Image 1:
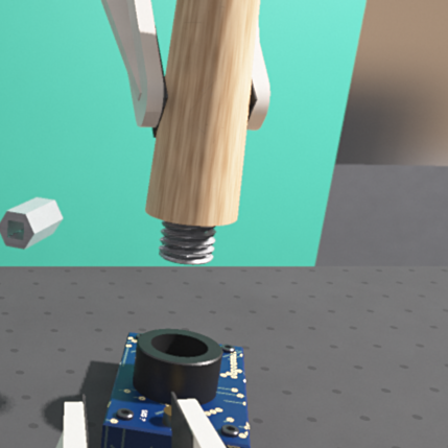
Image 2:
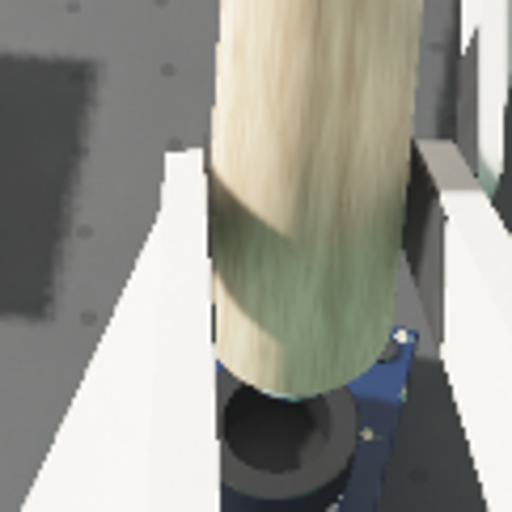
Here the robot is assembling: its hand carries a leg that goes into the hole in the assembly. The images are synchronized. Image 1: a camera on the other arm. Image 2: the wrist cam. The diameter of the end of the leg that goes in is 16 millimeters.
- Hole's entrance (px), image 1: x=179, y=345
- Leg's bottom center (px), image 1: x=184, y=257
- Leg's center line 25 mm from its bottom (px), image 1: x=195, y=172
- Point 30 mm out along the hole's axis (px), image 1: x=191, y=251
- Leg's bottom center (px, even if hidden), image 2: x=293, y=352
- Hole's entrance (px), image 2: x=277, y=422
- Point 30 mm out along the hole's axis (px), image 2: x=284, y=334
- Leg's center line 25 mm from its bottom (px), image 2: x=301, y=263
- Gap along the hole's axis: 27.7 mm
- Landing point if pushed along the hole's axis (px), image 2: x=285, y=432
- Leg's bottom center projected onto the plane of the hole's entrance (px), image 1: x=174, y=342
